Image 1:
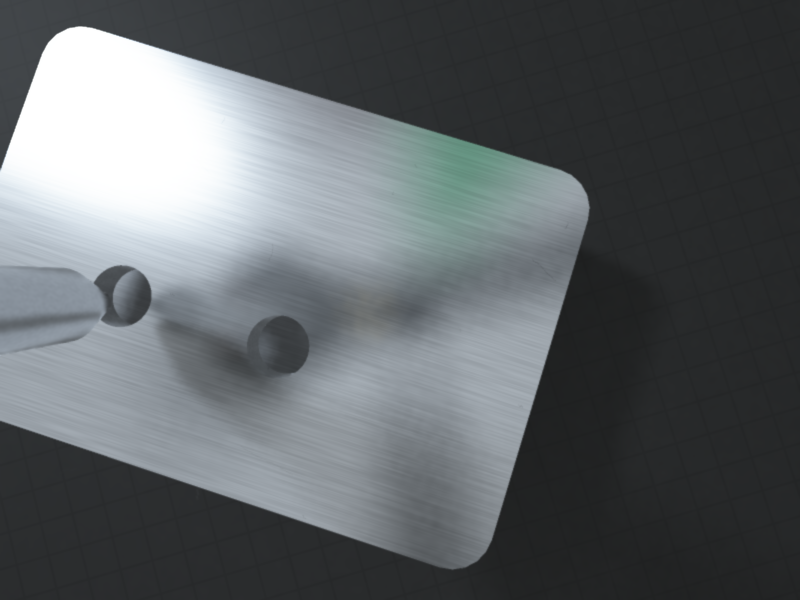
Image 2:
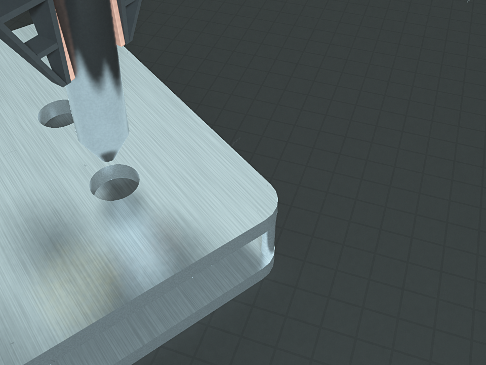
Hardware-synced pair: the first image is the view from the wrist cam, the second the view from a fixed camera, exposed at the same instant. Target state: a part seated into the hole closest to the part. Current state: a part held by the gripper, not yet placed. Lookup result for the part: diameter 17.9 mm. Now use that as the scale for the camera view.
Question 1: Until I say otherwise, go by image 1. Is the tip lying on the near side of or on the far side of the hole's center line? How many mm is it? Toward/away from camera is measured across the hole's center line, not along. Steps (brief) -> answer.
Image 1: tip at x=101, y=302, hole at x=120, y=296
Image 2: tip at x=107, y=157, hole at x=114, y=181
Let g be the gap along the axis, d the offset away from image 1's camera, and s the offset downward in image 1
s ≈ 1.9 mm
In image 1 it looks 3.9 mm out along the axis: 0.66 g + 0.75 d - 0.01 s = 3.9
In image 2 it looks 9.3 mm out along the axis: 0.7 g - 0.61 d + 0.37 s = 9.3
Solving: g = 9.5 mm, d = -3.2 mm
=> 3.2 mm to the near side

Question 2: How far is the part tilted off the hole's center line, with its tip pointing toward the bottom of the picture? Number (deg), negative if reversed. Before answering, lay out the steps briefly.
Tip at x=101, y=302
20 mm back along its center line: x=17, y=308
If it were straight, that would be at x=13, y=299
The difference has a component of 9.4 px toward the bottom of the picture
At about 4.79 px/mm, that's 9.4 / 4.79 = 2.0 mm
Its back end leans asin(2.0 / 20) = 6° that way, so its tip points toward the top of the picture
=> -6

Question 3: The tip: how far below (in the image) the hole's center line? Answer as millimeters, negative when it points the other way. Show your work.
Tip at x=101, y=302, hole at x=120, y=296
Gap along the axis ≈ 9.5 mm
Pushed straight in, it lands at x=130, y=303
Its miss has a component of 6.5 px toward the bottom of the picture
Scale that way ≈ 3.36 px/mm
Offset = 6.5 / 3.36 = 1.9 mm
=> 1.9

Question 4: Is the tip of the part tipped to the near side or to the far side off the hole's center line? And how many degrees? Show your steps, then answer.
Tip at x=101, y=302
20 mm back along its center line: x=17, y=308
If it were straight, that would be at x=13, y=299
The difference has a component of 3.7 px to the near side
At about 4.69 px/mm, that's 3.7 / 4.69 = 0.8 mm
Its back end leans asin(0.8 / 20) = 2° that way, so its tip points to the far side
=> 2° to the far side
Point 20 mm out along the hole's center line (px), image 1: x=48, y=291
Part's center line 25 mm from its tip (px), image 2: x=96, y=98
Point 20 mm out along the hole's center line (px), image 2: x=103, y=142
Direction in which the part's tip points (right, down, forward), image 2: [-0.02, 0.75, 0.67]
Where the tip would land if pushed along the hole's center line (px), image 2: x=112, y=175

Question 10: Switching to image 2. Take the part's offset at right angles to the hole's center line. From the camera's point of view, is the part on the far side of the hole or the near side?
The far side

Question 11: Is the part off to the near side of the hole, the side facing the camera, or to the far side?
far
